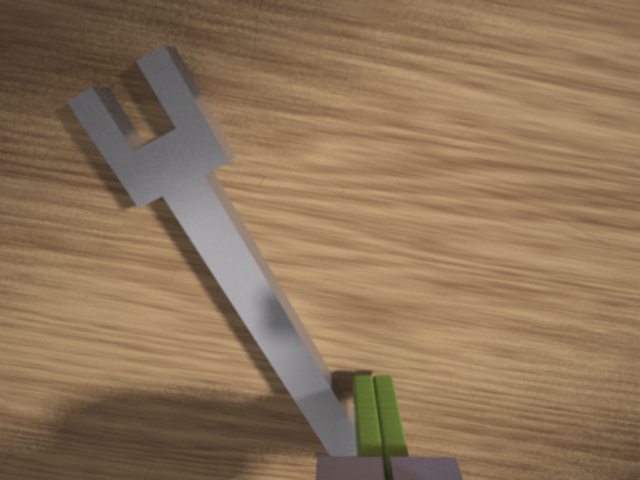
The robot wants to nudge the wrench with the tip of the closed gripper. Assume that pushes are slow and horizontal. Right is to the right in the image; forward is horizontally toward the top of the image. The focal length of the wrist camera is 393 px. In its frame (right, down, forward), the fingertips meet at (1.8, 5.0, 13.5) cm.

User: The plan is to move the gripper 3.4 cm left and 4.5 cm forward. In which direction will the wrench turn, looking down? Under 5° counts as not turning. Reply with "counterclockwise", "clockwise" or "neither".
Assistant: neither
